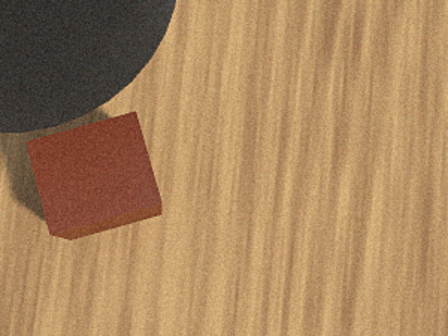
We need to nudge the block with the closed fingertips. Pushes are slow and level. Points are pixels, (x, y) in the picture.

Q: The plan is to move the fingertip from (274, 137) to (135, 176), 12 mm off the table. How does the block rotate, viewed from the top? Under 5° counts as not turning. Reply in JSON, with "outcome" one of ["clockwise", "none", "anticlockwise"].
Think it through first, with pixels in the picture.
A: In the picture, it goes mostly left.
The center of mass is at (100, 181). Projected to the push's height, it's at (103, 185).
The push's line passes through the center of mass.
Pushing left, through the center of mass, slides it with almost no turn.
Answer: {"outcome": "none"}
